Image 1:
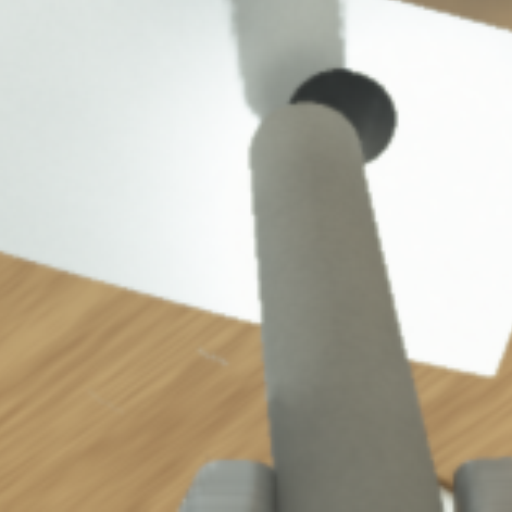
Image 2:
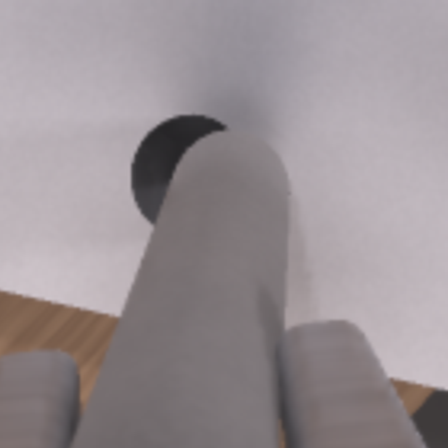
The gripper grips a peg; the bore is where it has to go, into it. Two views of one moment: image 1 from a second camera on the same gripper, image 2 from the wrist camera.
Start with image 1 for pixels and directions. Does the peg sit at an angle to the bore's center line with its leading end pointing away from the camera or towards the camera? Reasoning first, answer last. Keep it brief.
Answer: If it were straight, the peg would be seen about 24° from end-on
It's seen about 27° from end-on
Its back end leans 27 - 24 = 3° away from the camera, so its leading end points towards the camera
Answer: Towards
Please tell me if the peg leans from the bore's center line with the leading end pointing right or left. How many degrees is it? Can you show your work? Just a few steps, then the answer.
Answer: Leading end at [303, 146]
50 mm back along its center line: [345, 424]
If it were straight, that would be at [310, 395]
The difference has a component of 32.6 px right
At about 12.59 px/mm, that's 32.6 / 12.59 = 2.6 mm
Its back end leans asin(2.6 / 50) = 3° that way, so its leading end points left
Answer: Left, 3°
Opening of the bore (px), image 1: [341, 120]
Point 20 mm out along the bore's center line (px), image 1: [348, 196]
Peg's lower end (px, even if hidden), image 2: [231, 189]
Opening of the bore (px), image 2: [189, 176]
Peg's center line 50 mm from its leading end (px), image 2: [198, 349]
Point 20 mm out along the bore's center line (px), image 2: [186, 235]
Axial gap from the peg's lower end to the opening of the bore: 7.0 mm
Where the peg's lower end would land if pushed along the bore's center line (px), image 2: [230, 170]
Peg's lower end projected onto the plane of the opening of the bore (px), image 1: [302, 122]
